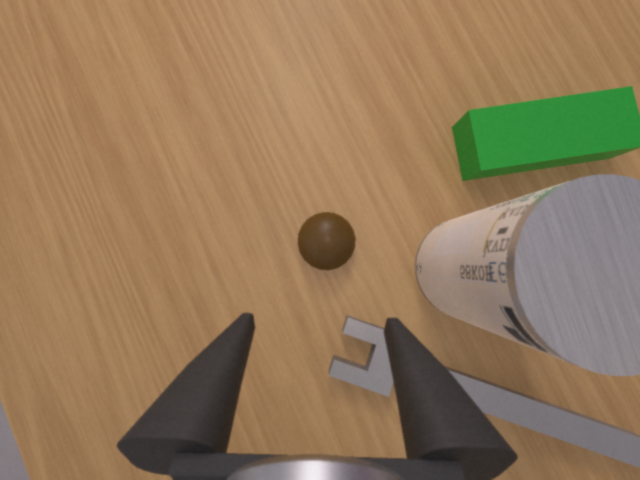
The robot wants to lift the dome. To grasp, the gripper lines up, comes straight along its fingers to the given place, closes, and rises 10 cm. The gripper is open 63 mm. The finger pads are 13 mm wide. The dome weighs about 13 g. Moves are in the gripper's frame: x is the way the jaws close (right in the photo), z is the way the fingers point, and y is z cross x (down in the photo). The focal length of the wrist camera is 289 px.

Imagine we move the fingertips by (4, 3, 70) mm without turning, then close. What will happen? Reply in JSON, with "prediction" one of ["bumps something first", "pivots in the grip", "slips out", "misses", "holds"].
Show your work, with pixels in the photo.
Open fingertips: (281, 241) and (373, 244)
Their height above the table: 19 mm
Way in: clear.
The fingers overlap it by 6 mm from their tips.
They meet a corner or a slope.
That's too steep for friction to hold.
Answer: {"prediction": "slips out"}
